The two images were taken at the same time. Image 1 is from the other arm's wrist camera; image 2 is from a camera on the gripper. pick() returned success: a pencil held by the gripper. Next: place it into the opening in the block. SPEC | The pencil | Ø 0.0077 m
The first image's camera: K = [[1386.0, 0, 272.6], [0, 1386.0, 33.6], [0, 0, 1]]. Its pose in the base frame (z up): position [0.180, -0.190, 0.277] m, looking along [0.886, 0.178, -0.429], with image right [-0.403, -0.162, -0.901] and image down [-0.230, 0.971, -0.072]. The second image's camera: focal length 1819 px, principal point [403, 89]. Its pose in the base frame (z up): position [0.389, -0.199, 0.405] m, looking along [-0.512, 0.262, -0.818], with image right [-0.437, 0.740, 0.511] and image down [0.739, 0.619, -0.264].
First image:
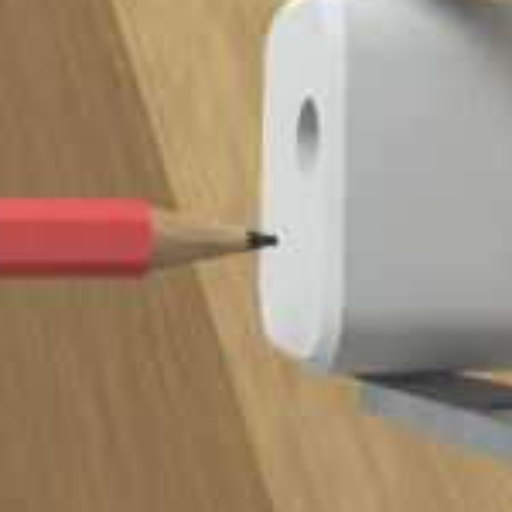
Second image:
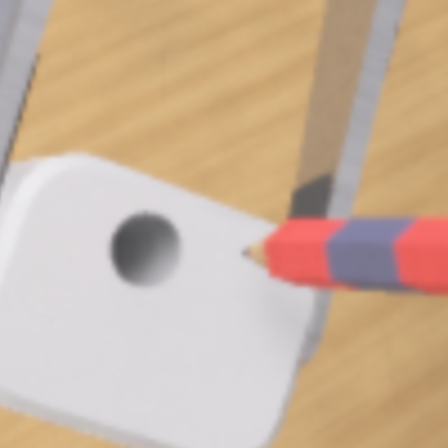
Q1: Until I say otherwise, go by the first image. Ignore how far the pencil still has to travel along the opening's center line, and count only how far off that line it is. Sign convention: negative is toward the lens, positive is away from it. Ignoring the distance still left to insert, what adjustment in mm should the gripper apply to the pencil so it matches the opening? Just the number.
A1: 3.2
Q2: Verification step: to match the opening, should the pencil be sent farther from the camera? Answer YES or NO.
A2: YES
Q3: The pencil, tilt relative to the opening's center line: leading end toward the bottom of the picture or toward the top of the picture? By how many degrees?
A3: 0°
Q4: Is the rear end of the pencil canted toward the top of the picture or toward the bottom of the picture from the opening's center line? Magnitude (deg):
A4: 0°
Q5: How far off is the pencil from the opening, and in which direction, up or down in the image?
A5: 10.5 mm down
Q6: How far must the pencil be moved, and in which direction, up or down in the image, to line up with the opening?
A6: 10.5 mm up
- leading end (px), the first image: [277, 240]
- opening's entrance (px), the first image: [307, 139]
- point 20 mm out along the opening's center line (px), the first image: [119, 134]
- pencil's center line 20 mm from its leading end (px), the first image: [81, 238]
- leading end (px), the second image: [245, 252]
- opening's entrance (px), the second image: [146, 249]
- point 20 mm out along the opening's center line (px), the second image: [210, 251]
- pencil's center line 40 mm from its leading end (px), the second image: [403, 255]
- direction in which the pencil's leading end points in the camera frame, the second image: [-0.47, 0.07, 0.88]
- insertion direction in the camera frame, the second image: [-0.47, 0.07, 0.88]
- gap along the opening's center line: 3.9 mm
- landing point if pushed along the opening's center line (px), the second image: [232, 252]
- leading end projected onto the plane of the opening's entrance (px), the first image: [314, 240]
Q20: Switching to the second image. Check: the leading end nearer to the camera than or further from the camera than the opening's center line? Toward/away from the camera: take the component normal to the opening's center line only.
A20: further
